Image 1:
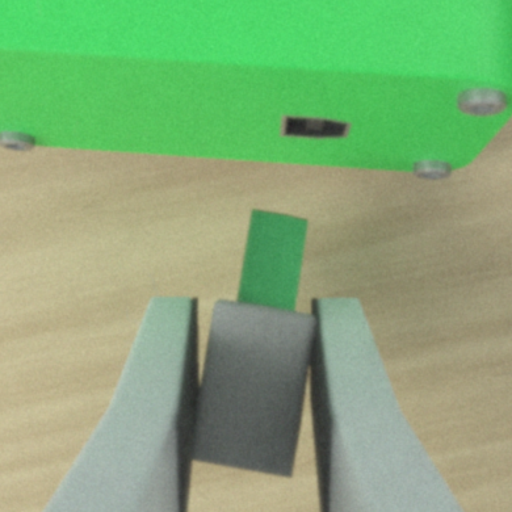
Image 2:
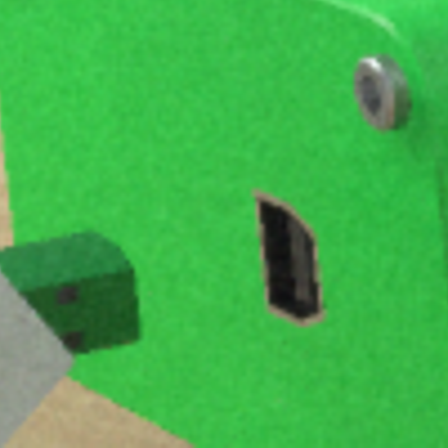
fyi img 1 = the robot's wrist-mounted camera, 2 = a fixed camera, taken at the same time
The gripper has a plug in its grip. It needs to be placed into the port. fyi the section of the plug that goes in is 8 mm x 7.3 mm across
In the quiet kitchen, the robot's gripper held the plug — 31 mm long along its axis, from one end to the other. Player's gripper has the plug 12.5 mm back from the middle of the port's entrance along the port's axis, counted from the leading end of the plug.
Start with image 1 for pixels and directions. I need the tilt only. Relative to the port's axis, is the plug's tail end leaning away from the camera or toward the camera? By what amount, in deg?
toward, 0.1°
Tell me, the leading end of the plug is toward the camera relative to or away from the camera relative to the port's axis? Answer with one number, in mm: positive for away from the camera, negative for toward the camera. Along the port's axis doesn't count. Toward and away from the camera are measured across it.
0.4
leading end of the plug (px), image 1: [279, 218]
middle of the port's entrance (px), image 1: [315, 128]
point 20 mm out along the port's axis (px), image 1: [306, 278]
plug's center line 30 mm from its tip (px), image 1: [241, 459]
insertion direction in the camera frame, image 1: [0.08, -0.96, 0.28]
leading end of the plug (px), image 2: [121, 291]
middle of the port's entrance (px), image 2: [290, 263]
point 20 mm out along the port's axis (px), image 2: [55, 317]
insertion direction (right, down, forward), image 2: [0.94, -0.15, 0.29]
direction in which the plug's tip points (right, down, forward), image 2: [0.97, -0.15, 0.20]
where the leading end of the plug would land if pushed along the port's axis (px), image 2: [265, 258]
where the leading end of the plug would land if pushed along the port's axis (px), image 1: [285, 127]
